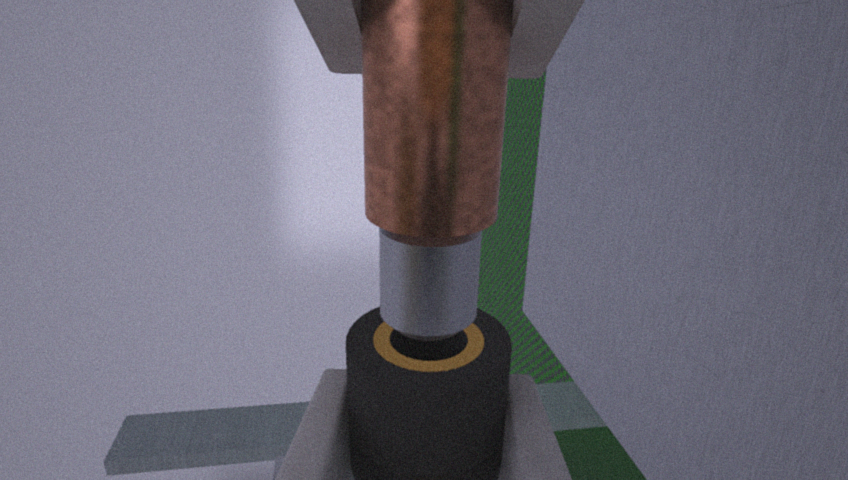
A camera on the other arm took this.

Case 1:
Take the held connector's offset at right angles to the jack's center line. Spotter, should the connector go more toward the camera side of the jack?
No
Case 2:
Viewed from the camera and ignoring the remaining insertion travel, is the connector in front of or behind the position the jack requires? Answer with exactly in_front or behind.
in_front
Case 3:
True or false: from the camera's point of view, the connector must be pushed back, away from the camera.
True
